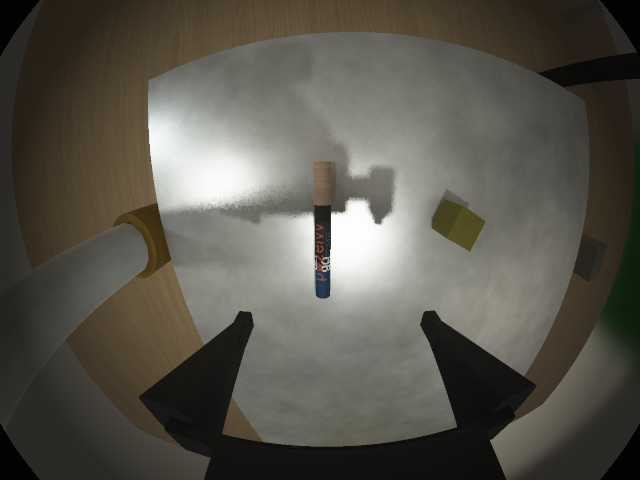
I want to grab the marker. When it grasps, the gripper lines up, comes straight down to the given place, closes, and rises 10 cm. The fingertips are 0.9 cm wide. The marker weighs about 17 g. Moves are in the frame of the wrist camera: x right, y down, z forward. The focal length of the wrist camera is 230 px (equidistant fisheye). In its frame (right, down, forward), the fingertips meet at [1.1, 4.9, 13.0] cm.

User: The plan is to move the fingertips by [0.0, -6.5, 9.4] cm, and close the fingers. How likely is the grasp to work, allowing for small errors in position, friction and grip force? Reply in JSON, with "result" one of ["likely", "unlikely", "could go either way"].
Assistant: {"result": "likely"}

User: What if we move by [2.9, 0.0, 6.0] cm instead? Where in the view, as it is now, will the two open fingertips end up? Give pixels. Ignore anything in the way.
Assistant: [306, 297] and [423, 294]

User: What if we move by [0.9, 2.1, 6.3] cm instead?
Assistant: [283, 318] and [399, 317]

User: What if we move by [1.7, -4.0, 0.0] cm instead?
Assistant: [278, 255] and [448, 255]

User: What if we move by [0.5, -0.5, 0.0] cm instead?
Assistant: [260, 311] and [428, 309]
